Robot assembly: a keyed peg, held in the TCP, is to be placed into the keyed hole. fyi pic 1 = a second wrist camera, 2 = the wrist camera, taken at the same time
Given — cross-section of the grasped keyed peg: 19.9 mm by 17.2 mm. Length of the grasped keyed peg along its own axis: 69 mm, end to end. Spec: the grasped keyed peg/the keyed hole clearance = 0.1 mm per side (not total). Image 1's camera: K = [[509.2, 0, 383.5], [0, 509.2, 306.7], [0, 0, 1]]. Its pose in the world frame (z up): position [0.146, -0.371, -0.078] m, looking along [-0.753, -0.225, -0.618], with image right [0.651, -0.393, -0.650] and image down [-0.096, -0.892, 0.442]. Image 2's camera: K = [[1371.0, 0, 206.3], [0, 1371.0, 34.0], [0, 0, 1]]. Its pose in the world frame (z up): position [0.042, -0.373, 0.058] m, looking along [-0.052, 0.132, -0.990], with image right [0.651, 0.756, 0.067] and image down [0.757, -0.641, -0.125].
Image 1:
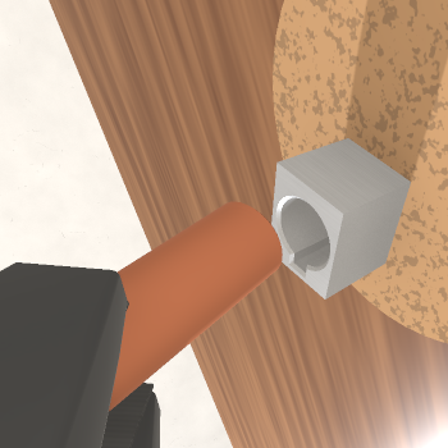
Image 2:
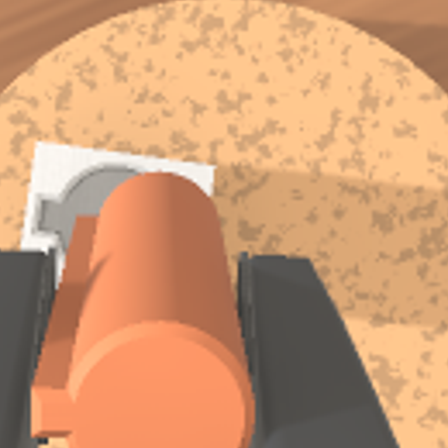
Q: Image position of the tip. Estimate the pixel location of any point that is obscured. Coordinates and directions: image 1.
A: [252, 237]

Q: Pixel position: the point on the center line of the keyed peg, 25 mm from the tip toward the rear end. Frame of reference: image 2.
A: [158, 280]

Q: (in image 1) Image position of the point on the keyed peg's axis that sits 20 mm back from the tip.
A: [182, 288]

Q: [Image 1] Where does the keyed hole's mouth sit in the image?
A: [302, 234]

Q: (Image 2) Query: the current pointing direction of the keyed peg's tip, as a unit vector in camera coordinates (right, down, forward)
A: [-0.03, -0.10, 0.99]

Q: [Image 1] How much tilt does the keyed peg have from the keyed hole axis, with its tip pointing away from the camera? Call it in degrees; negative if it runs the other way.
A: 8

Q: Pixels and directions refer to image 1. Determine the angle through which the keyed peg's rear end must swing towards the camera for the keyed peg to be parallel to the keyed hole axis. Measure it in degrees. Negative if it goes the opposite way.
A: -8

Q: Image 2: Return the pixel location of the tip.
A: [158, 230]

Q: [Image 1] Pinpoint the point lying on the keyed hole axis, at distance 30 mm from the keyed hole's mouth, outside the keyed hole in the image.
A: [191, 286]

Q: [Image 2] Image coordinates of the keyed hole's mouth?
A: [115, 225]

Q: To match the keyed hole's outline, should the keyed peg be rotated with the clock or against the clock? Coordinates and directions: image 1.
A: with

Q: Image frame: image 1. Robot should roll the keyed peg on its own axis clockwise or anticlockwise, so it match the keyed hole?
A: clockwise

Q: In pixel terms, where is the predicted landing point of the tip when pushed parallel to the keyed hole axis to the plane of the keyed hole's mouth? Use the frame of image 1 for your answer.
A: [304, 214]

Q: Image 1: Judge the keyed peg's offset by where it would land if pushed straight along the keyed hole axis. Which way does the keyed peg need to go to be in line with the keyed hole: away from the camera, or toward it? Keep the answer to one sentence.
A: It needs to go away from the camera.

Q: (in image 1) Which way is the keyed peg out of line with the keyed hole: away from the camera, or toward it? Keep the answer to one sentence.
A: It is out of line toward the camera.

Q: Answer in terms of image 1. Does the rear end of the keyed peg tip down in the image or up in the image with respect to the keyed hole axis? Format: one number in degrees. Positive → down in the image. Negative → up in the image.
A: 10

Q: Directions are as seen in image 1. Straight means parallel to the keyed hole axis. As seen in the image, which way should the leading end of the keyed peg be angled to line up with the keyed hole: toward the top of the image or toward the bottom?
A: bottom

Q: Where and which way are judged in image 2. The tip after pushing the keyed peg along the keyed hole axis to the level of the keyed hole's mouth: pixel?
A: [155, 229]
